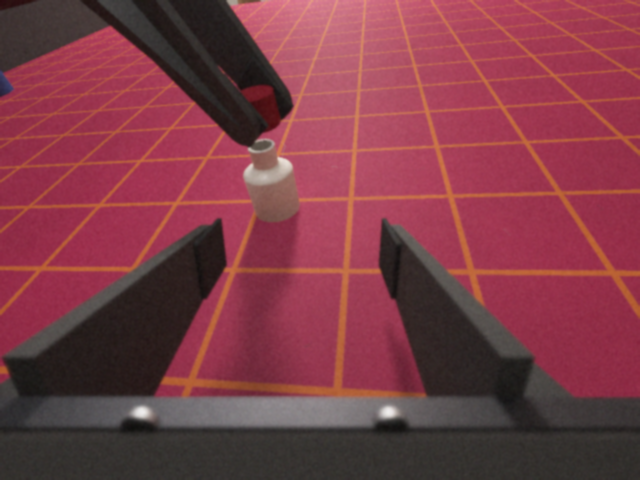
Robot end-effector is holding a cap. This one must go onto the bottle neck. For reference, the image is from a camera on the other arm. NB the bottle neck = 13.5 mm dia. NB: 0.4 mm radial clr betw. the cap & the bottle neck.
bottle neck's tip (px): [261, 145]
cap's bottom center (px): [262, 125]
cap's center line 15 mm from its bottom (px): [253, 94]
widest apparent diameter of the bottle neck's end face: 27 px
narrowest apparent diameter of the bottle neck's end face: 12 px
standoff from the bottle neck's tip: 8.7 mm
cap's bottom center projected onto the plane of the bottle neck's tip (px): [267, 141]
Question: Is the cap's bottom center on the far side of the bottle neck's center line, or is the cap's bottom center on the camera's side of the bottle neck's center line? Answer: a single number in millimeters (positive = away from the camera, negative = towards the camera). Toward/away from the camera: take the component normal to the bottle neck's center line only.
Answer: 2.4
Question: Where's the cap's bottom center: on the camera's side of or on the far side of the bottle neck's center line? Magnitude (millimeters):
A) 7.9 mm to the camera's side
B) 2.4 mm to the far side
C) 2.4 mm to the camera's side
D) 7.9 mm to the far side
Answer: B
